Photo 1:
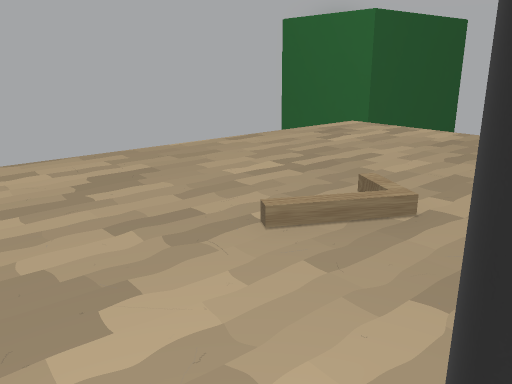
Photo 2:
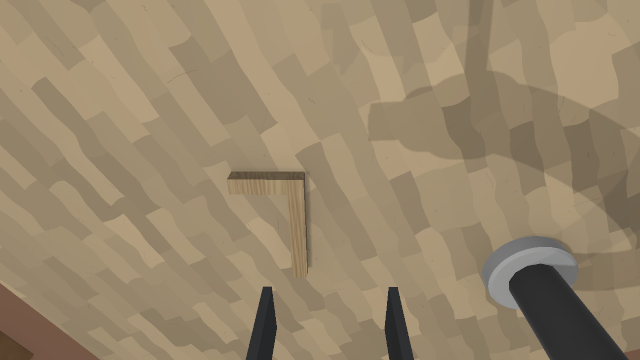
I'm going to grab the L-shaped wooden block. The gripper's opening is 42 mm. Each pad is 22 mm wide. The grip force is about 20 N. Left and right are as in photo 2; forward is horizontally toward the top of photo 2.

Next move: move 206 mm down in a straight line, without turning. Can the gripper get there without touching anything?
No.
